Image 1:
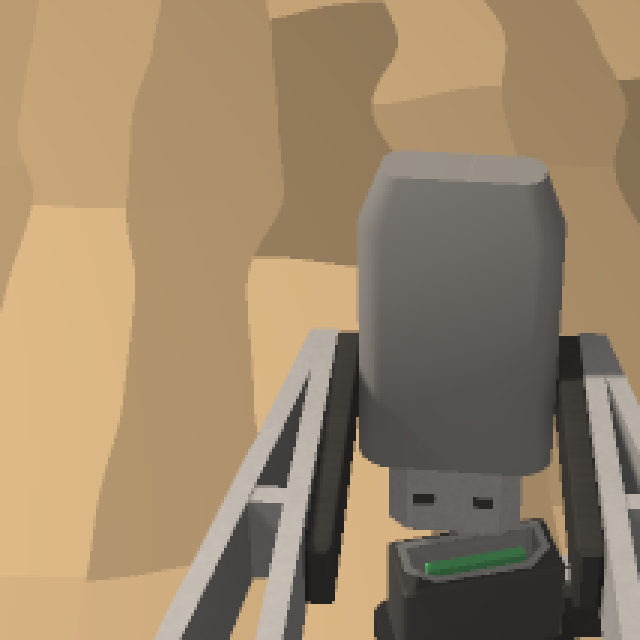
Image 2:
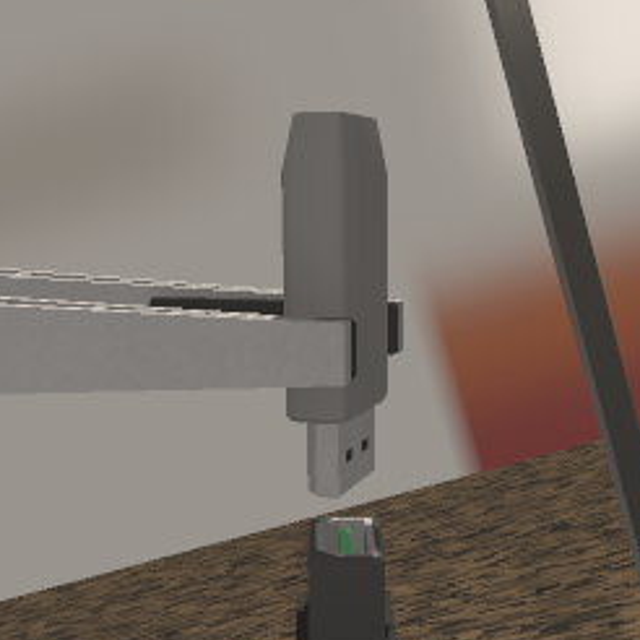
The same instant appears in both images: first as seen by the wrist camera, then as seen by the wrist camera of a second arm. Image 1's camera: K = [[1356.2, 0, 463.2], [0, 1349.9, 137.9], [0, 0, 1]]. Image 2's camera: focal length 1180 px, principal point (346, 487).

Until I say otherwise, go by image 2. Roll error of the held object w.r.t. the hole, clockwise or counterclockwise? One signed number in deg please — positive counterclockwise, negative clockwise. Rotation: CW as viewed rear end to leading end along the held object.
-19
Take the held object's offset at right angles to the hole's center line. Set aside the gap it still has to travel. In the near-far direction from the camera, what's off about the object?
It's too far from the camera.
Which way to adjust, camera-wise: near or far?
Near.
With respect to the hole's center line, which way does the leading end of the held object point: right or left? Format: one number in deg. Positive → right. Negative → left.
0
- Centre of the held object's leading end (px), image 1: (454, 519)
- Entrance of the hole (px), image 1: (475, 553)
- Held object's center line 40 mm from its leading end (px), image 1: (463, 184)
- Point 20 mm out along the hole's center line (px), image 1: (480, 402)
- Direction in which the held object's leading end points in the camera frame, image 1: [-0.02, 0.91, 0.42]
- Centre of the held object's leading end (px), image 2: (339, 483)
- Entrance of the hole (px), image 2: (344, 535)
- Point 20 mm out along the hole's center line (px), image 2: (344, 367)
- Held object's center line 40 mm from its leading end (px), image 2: (336, 134)
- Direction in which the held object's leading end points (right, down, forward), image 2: [0.01, 0.97, 0.24]
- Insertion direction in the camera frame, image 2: [0.00, 0.97, 0.24]
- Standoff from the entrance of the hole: 6 mm
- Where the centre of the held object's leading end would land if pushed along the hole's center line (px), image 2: (339, 529)
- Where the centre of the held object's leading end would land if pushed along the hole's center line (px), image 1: (453, 560)
